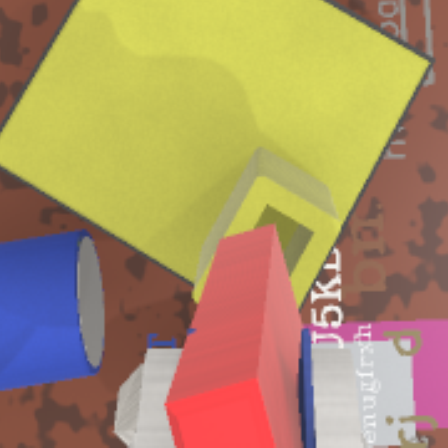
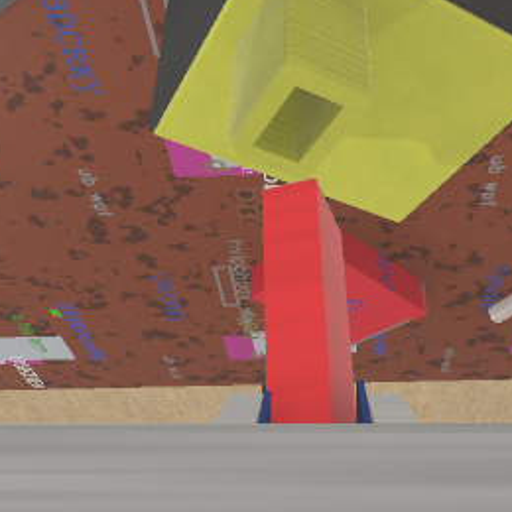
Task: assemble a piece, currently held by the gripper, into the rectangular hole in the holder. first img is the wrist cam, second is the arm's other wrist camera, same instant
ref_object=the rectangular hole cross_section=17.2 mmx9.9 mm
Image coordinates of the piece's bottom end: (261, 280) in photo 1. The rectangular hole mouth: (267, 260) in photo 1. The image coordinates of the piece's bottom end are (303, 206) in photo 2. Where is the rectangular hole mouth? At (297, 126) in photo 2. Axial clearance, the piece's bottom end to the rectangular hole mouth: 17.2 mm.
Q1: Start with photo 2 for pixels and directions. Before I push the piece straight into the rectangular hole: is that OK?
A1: No. Tilt the piece's tail end 3° left, pivoting on its tip. Turn it 46° clockwise, as seen from its tail end. Shift the piece 1.2 mm left and 1.9 mm towards the camera. Then slide it straight in.
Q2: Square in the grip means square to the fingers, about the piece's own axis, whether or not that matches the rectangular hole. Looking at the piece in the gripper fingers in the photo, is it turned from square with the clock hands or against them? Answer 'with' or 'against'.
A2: against
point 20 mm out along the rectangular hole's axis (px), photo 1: (268, 299)
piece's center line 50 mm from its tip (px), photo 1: (243, 411)
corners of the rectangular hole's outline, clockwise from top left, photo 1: (267, 203), (314, 232), (267, 318), (219, 289)
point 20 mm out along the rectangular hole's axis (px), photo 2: (296, 212)
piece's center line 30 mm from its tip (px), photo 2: (311, 364)
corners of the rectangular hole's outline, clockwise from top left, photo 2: (295, 86), (344, 106), (298, 163), (252, 145)
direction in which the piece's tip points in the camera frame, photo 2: [-0.05, -0.86, 0.52]
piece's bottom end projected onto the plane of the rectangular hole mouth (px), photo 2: (303, 134)
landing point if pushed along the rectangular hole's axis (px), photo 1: (260, 249)
